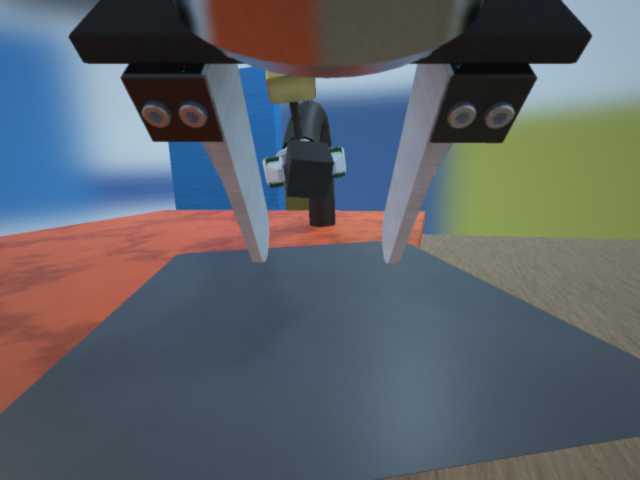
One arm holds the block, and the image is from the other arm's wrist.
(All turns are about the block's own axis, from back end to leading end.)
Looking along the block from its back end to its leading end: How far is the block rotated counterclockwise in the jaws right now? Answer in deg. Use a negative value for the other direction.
15
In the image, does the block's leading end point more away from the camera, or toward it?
toward
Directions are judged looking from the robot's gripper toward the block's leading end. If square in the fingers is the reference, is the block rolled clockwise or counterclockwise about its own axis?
counterclockwise
